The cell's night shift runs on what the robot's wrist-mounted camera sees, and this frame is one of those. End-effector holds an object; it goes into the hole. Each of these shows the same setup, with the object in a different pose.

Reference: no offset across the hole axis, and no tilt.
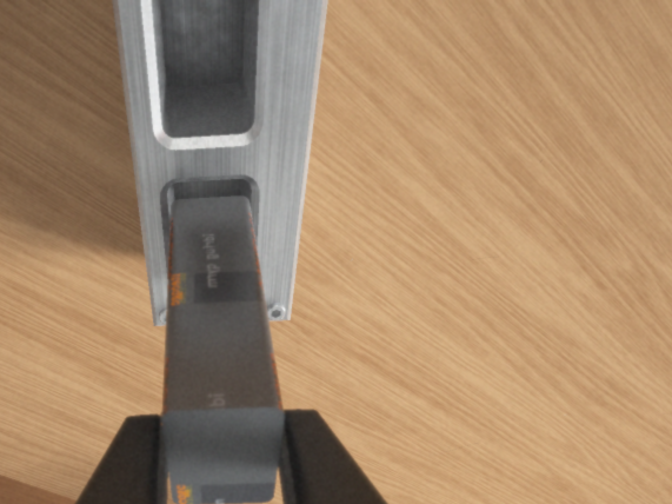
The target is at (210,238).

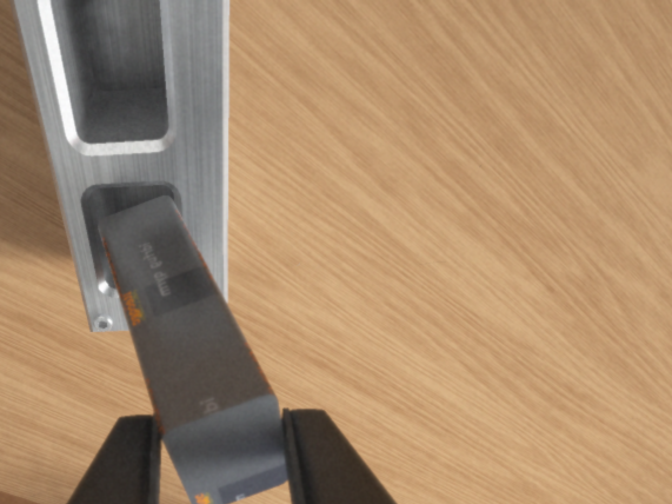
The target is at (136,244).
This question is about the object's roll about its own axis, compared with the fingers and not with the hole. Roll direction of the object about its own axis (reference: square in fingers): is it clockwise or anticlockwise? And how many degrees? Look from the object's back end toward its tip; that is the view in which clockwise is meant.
Anticlockwise, 10.6 degrees
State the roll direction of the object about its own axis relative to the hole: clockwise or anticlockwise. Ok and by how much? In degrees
Anticlockwise, 10.6 degrees
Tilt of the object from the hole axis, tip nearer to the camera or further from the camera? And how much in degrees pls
Further, 2.8 degrees
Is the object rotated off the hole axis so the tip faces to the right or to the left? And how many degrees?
Left, 14.6 degrees
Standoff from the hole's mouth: 4.7 mm

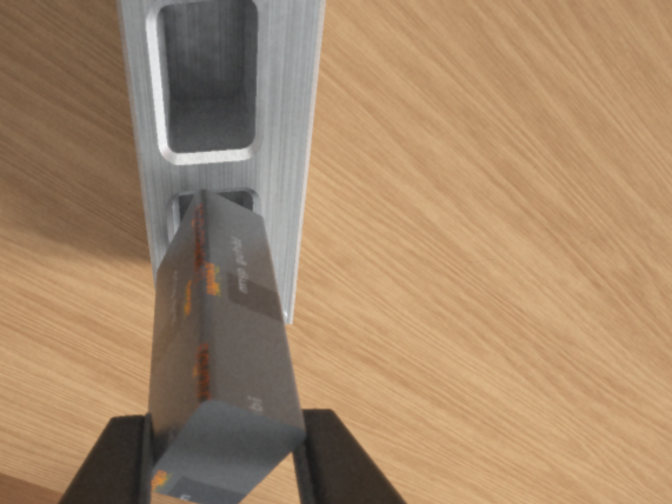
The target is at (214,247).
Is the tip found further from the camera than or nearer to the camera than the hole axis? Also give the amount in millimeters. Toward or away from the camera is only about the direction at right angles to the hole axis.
Nearer, 5.3 mm
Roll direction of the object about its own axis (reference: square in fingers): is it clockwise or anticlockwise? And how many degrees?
Clockwise, 28.7 degrees
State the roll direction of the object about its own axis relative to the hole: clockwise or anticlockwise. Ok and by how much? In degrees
Clockwise, 29.6 degrees
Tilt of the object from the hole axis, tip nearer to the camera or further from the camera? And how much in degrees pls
0.0 degrees
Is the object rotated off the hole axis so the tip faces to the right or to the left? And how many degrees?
0.0 degrees
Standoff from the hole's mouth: 9.4 mm

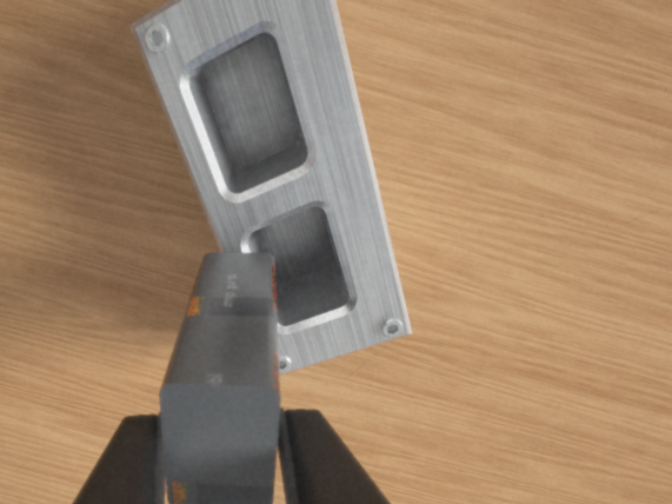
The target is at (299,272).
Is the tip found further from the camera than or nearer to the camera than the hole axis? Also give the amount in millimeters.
Further, 6.0 mm
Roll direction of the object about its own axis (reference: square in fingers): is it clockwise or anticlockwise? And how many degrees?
Clockwise, 0.7 degrees
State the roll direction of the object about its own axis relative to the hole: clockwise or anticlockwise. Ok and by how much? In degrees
Clockwise, 21.8 degrees
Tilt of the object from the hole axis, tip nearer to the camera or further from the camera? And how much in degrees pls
Further, 0.5 degrees
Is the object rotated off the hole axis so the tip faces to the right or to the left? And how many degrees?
Right, 0.6 degrees
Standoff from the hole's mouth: 3.8 mm

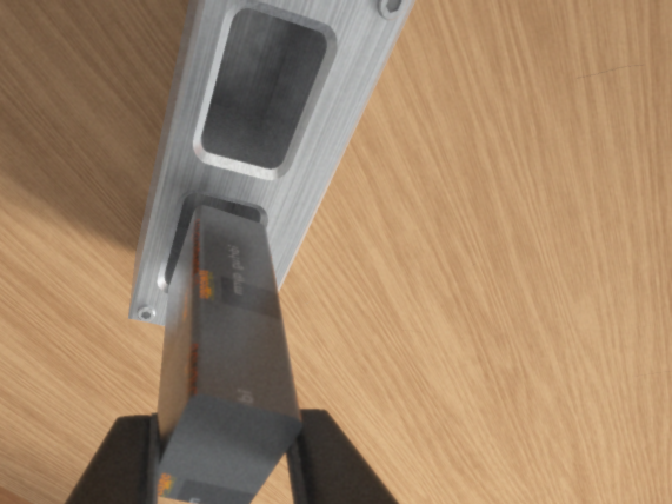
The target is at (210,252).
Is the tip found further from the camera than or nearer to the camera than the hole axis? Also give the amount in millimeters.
Nearer, 2.4 mm
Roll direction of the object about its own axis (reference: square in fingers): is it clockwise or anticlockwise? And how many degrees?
Clockwise, 20.7 degrees
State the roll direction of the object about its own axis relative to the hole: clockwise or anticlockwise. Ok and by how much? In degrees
Clockwise, 2.7 degrees
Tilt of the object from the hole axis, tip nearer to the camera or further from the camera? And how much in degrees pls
Further, 3.9 degrees
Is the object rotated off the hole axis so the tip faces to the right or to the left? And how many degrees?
Right, 1.1 degrees
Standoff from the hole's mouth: 9.4 mm

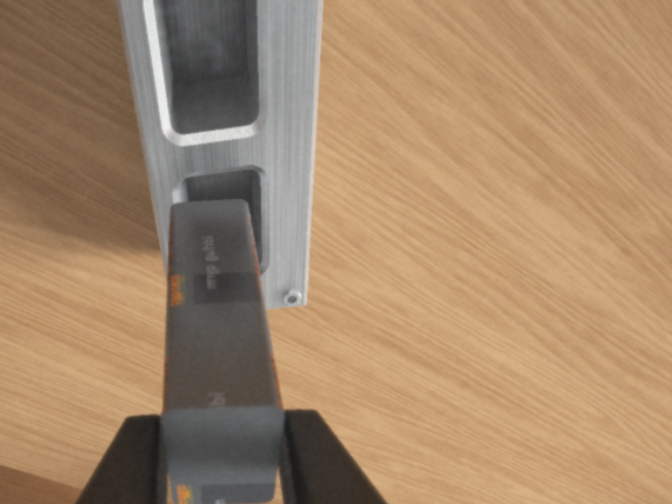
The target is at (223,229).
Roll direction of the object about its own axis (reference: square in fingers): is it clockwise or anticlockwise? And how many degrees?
0.0 degrees
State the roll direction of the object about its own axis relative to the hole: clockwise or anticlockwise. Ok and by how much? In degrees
Clockwise, 4.2 degrees
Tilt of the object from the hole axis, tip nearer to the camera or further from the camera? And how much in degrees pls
Further, 0.8 degrees
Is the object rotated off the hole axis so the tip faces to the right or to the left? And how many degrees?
Left, 0.3 degrees
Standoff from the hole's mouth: 11.7 mm

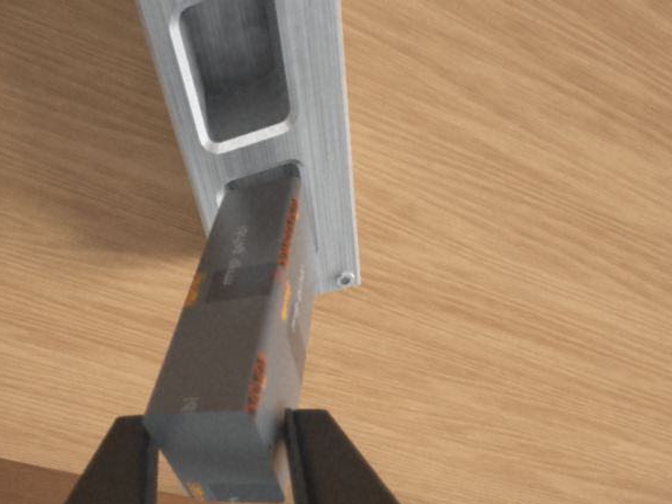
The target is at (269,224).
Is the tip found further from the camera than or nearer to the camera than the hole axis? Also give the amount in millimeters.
Nearer, 8.5 mm
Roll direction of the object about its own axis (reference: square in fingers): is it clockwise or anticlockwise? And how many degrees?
Anticlockwise, 17.4 degrees
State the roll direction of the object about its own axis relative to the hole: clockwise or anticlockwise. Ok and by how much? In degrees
Anticlockwise, 2.7 degrees
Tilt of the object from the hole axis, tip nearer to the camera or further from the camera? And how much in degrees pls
Nearer, 0.3 degrees
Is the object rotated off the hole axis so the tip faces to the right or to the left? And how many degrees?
Right, 14.2 degrees
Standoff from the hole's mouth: 21.0 mm

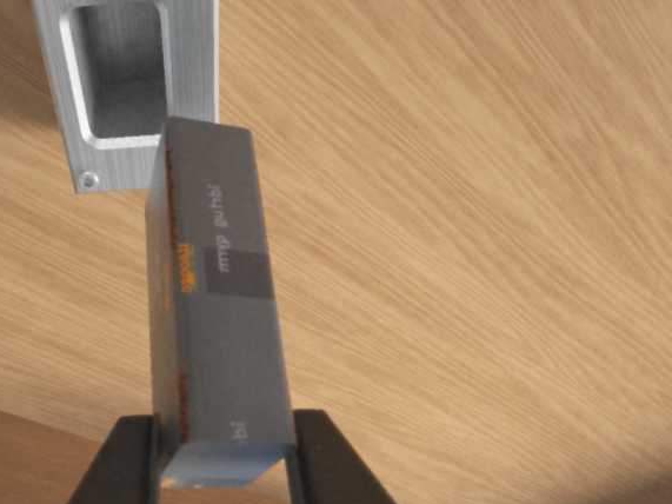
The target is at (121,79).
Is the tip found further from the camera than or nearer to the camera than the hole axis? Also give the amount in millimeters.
Further, 9.1 mm
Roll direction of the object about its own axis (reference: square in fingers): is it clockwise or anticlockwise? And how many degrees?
Clockwise, 16.5 degrees
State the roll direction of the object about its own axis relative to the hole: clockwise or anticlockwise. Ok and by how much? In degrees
Clockwise, 15.8 degrees
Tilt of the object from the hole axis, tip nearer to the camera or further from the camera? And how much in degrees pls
Nearer, 15.0 degrees
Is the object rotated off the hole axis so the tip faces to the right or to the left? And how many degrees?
Left, 1.8 degrees
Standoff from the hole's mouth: 32.0 mm
